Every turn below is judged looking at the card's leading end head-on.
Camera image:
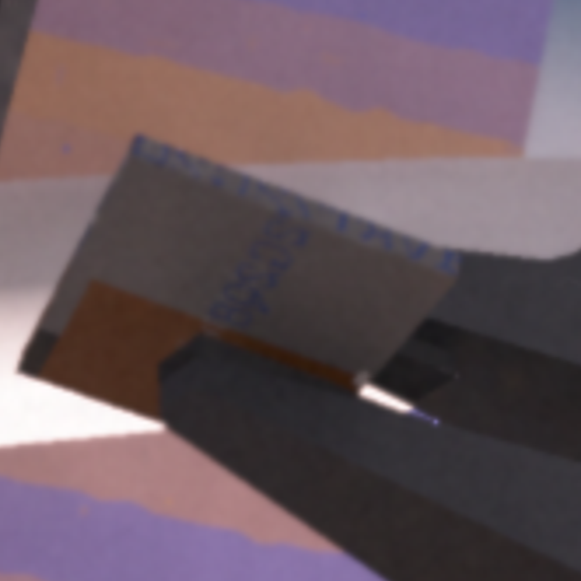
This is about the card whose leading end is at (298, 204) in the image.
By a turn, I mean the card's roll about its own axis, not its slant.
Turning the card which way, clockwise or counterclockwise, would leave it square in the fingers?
Counterclockwise
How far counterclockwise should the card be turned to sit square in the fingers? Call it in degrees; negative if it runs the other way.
12
